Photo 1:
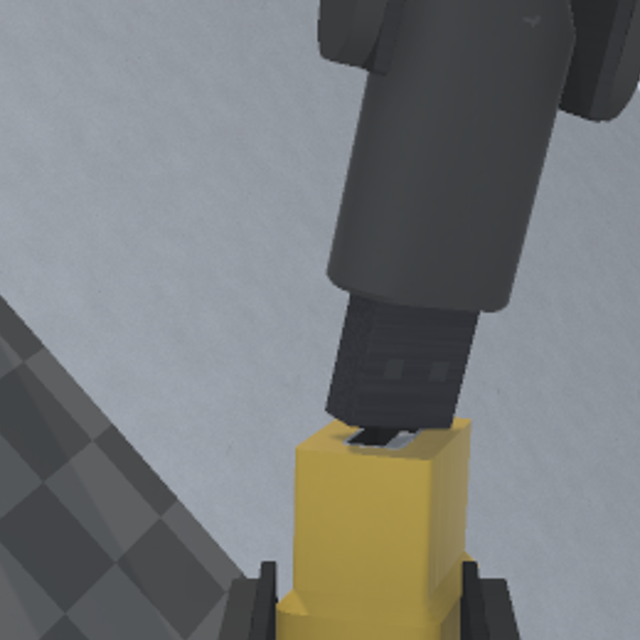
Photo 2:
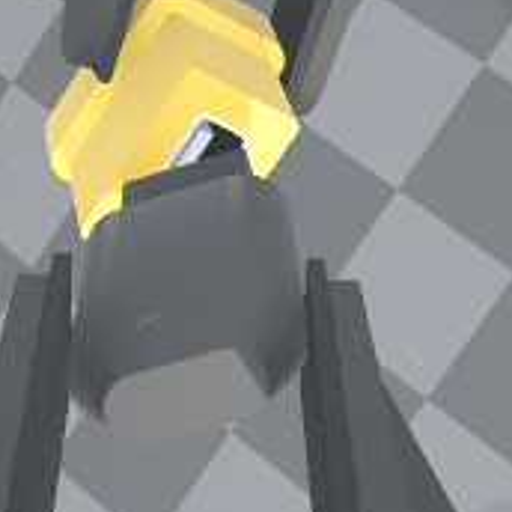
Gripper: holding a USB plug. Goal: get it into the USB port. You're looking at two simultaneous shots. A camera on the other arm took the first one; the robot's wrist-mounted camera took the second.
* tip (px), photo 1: [388, 421]
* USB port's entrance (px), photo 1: [387, 433]
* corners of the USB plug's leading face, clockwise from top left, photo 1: [322, 411], [423, 414], [452, 430], [350, 428]
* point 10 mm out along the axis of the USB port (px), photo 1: [391, 325]
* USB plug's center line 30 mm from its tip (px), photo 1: [464, 92]
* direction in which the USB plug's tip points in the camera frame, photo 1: [-0.22, 0.91, 0.35]
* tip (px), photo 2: [190, 185]
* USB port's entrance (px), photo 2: [189, 180]
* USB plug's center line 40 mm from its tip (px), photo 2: [186, 383]
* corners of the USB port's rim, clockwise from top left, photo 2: [202, 116], [246, 139], [175, 242], [132, 221]
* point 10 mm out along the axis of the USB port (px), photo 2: [205, 233]
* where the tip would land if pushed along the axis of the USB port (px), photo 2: [189, 180]
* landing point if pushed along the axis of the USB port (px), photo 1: [388, 433]
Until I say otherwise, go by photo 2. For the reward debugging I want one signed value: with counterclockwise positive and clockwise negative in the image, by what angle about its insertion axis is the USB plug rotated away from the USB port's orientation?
-40°
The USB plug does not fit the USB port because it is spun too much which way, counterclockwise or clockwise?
clockwise
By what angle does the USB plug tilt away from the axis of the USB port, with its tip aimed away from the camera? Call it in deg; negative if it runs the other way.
9
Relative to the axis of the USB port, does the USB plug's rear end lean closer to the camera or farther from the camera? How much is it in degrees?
closer, 9 degrees
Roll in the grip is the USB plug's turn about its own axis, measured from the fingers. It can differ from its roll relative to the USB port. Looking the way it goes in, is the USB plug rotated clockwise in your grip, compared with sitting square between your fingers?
No
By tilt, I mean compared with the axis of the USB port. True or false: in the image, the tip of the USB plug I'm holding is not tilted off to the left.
True
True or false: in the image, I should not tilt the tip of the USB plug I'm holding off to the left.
False
